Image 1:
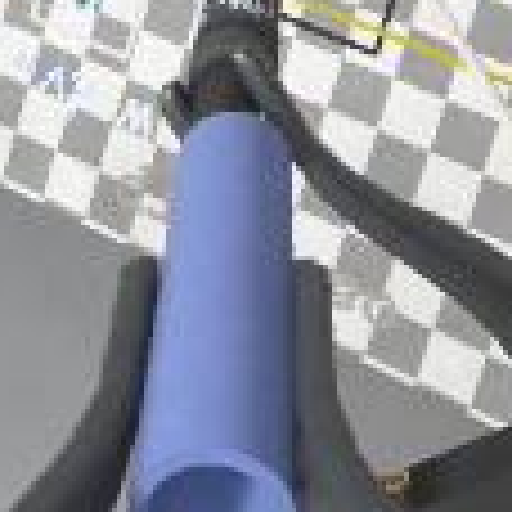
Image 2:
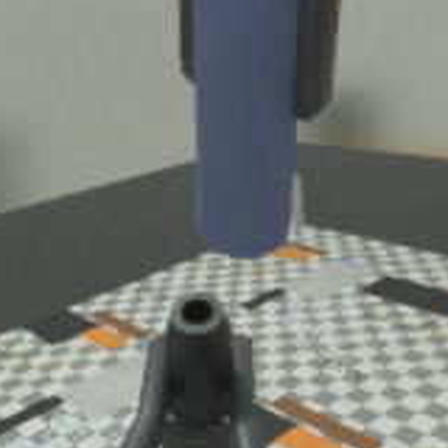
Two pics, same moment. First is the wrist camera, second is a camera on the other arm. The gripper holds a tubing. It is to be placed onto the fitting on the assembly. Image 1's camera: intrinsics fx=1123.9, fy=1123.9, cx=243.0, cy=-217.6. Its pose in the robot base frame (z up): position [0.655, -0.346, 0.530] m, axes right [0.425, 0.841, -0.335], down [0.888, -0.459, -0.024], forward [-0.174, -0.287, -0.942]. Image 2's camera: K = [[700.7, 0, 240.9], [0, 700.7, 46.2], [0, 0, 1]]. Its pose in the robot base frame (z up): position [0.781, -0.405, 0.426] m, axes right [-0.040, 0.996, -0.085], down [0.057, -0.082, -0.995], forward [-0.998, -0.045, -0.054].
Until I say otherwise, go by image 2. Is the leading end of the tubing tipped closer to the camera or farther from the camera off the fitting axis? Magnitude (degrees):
2° farther

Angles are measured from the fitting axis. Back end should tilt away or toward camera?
away

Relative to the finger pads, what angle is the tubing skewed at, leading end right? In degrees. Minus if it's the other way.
0

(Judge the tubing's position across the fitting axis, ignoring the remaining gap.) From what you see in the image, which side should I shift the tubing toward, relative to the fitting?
The left

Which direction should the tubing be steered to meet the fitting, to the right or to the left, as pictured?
It should be steered to the left.

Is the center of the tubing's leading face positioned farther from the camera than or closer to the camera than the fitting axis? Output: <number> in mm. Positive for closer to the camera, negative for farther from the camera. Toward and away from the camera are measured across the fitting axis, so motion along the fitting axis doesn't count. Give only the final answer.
-5.8

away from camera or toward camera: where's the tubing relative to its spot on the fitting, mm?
away from camera, 5.8 mm
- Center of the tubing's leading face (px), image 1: (235, 159)
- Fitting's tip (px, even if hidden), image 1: (220, 163)
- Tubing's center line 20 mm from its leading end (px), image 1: (227, 267)
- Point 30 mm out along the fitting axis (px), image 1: (198, 317)
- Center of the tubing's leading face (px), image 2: (243, 226)
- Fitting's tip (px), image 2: (197, 311)
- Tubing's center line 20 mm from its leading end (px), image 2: (246, 119)
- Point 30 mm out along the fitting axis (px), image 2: (191, 153)
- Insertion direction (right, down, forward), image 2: [0.00, 0.90, 0.44]
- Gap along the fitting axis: 12.0 mm
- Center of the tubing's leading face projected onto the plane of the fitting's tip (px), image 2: (243, 283)
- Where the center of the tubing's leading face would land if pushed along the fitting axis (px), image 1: (241, 108)
